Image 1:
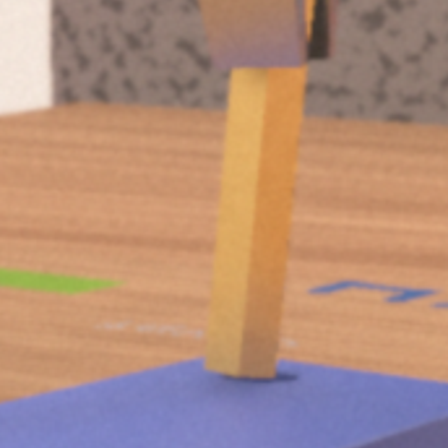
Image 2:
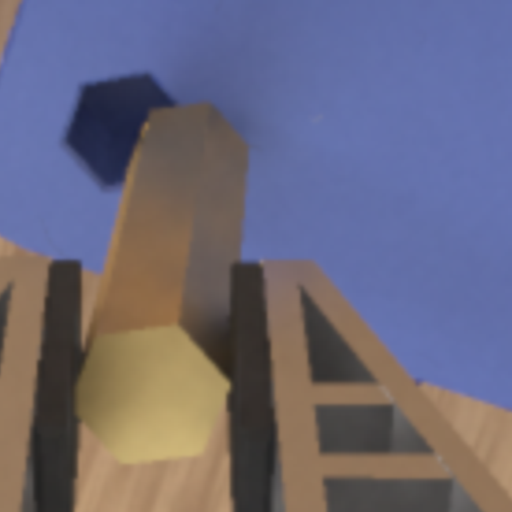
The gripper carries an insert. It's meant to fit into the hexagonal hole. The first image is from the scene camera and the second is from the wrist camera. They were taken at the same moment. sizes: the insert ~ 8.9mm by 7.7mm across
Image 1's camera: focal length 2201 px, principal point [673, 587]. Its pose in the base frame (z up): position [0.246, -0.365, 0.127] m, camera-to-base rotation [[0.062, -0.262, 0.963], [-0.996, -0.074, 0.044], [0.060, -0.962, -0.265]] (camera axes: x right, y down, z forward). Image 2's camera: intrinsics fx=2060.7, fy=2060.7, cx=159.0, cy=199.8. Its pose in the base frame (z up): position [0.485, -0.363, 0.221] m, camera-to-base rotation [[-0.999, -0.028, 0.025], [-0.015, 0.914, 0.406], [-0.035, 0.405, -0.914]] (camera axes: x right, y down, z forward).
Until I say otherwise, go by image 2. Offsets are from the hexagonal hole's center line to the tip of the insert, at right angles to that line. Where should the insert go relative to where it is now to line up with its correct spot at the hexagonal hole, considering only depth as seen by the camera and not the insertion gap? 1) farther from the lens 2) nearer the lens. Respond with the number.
2
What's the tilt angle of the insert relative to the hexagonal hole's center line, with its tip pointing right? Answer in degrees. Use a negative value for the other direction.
2
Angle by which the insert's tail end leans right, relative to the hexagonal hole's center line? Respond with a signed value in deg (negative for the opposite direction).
-2
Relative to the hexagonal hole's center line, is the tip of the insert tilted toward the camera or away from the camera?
away
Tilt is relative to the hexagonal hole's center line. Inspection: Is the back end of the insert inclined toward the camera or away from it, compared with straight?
The back end is inclined 5° toward the camera.
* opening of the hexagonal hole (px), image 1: [260, 374]
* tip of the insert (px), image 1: [240, 370]
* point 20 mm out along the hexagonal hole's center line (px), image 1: [262, 197]
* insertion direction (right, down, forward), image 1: [-0.06, 0.96, 0.27]
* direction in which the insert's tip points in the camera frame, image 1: [-0.14, 0.96, 0.24]
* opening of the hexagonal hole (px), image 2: [127, 132]
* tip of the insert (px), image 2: [189, 155]
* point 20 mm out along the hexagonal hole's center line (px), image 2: [111, 248]
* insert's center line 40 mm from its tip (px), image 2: [151, 379]
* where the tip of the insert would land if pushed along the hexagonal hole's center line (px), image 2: [189, 149]
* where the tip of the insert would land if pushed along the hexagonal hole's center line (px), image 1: [240, 381]
